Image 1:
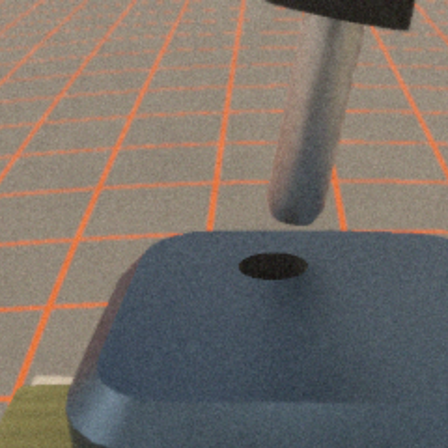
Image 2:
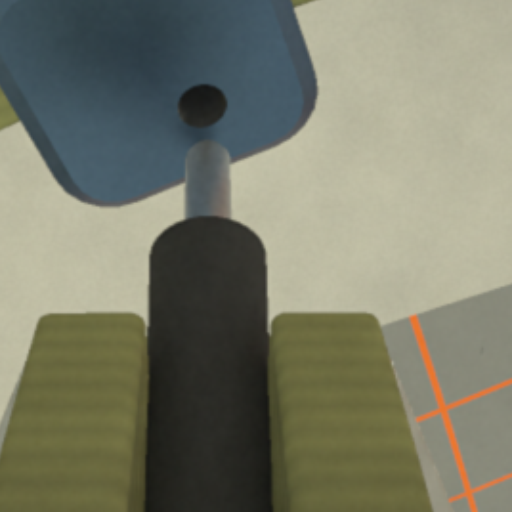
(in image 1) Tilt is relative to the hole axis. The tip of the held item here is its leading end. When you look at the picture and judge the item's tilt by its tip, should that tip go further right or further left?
The tip should go further right.
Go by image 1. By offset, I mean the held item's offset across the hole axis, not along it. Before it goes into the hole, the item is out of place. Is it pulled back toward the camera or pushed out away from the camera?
Pushed out
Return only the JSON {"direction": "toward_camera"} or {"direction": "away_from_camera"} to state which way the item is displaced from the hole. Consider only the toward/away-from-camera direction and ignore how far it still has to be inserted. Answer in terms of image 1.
{"direction": "away_from_camera"}
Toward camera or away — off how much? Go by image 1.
3 mm away from the camera.
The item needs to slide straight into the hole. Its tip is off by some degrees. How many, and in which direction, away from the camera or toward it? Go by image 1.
2 degrees, toward the camera.
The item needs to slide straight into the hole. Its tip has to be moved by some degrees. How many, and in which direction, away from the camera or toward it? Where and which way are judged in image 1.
2 degrees, away from the camera.
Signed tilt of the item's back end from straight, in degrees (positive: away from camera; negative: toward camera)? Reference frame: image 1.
+2°
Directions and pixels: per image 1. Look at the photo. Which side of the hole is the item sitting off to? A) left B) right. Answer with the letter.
B
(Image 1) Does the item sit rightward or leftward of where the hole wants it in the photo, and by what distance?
Rightward, 1 mm
